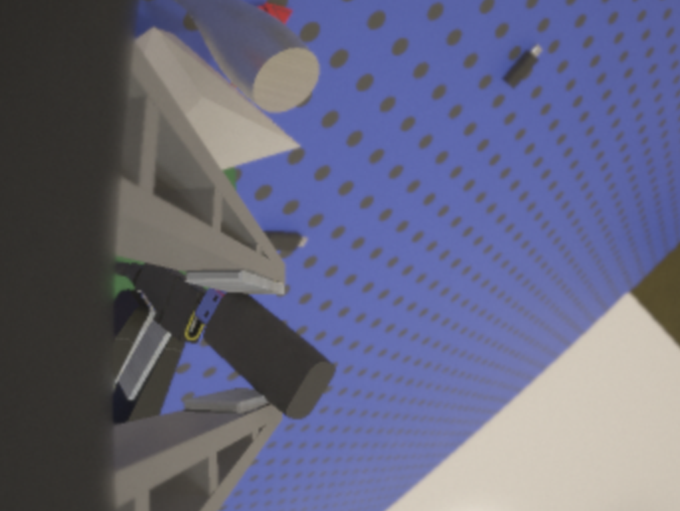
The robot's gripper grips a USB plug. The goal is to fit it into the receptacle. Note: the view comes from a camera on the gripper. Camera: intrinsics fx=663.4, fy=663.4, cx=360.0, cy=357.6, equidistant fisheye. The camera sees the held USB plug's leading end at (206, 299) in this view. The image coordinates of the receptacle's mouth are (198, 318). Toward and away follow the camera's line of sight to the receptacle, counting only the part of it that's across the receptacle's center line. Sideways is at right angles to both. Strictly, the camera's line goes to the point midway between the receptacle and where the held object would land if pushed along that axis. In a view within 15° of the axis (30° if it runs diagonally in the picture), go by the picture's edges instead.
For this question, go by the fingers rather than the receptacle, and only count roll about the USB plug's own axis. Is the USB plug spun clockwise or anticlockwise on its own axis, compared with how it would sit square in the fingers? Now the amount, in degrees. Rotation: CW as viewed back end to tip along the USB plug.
clockwise, 11.5°
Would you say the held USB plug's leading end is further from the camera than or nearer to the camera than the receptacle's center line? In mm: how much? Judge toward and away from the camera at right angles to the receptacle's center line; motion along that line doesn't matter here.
nearer, 2 mm
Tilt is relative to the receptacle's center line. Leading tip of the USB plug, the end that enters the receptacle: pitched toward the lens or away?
Toward the lens
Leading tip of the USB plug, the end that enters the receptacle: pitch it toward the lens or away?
Away
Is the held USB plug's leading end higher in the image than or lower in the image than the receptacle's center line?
higher
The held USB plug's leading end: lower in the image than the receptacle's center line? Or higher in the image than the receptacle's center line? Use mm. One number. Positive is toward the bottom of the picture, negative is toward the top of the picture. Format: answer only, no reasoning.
-4
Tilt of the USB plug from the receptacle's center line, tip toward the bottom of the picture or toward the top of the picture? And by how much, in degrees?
up, 4.9°
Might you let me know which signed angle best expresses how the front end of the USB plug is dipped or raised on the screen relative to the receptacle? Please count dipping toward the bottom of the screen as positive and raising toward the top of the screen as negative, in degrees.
-4.9°
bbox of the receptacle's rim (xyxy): [187, 299, 209, 337]
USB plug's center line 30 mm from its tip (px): (298, 380)
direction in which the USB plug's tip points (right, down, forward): [-0.68, -0.52, 0.52]
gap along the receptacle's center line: 1 mm
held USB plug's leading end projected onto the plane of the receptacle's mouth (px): (203, 297)
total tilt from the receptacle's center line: 6.6°
